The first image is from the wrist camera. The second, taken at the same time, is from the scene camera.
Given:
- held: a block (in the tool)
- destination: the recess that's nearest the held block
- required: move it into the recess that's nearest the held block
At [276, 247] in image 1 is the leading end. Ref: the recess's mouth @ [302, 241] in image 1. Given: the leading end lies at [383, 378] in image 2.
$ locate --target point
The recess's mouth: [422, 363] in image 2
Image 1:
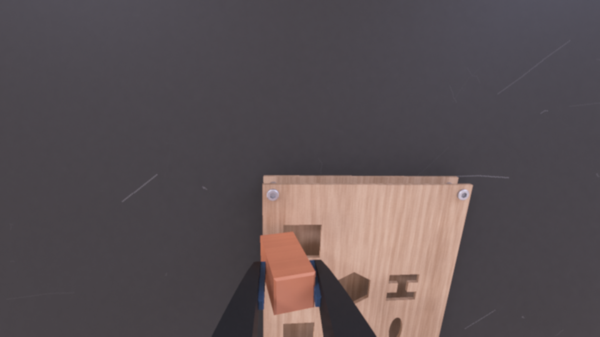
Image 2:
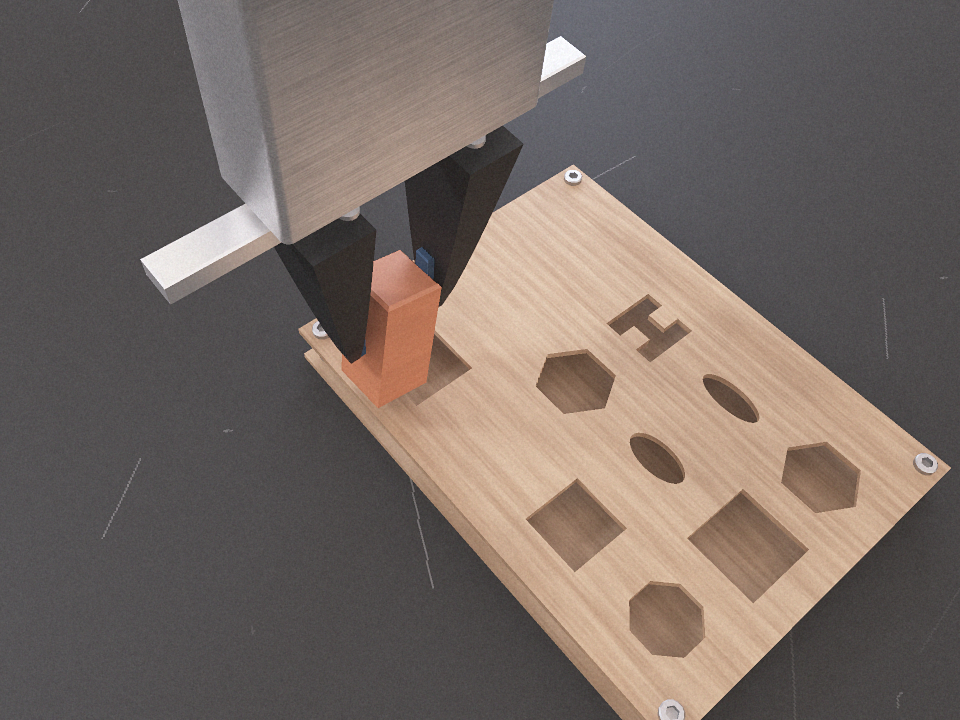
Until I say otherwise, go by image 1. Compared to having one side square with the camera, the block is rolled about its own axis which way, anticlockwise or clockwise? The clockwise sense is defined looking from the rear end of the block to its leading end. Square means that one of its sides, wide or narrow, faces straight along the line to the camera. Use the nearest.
Clockwise

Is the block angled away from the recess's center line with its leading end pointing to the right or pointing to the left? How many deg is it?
11° left

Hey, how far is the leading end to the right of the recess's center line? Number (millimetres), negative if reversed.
-14.4

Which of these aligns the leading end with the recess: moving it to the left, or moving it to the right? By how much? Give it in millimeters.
14.4 mm right

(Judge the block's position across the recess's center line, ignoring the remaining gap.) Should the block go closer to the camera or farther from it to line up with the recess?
Farther

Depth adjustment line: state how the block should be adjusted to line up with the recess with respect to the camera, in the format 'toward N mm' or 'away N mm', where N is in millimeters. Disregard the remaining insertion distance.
away 1.3 mm

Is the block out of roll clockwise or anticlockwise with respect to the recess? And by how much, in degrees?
1° anticlockwise

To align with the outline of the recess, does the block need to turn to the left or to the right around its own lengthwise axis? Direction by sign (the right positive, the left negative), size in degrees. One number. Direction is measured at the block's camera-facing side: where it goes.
+1

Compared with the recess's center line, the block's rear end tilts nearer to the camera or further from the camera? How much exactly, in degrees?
2° nearer
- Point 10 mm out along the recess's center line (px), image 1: [303, 251]
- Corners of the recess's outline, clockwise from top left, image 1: [283, 225], [321, 224], [319, 257], [282, 258]
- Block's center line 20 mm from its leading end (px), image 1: [284, 268]
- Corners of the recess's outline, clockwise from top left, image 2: [373, 359], [428, 323], [472, 368], [416, 406]
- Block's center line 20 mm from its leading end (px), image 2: [388, 330]
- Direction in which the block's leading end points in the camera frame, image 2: [-0.15, 0.68, 0.71]
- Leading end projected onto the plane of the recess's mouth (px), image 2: [384, 388]
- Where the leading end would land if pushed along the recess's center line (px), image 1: [276, 242]
